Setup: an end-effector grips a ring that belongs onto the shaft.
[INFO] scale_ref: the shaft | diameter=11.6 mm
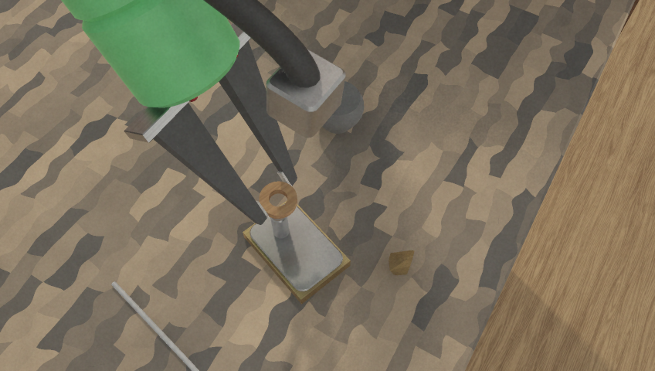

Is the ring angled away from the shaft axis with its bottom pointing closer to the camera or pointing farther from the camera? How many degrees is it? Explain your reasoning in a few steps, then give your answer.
If it were straight, the ring would be seen about 30° from end-on
It's seen about 26° from end-on
Its top leans 30 - 26 = 4° closer to the camera, so its bottom points farther from the camera
Answer: Farther, 4°
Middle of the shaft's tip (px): (278, 214)
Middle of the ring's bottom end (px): (278, 201)
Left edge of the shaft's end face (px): (271, 215)
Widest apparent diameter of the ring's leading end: 38 px
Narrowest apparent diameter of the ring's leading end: 33 px
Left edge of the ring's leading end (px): (259, 204)
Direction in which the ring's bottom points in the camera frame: [-0.03, 0.46, 0.89]
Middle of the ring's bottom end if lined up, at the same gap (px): (276, 202)
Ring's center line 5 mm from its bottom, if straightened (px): (277, 198)
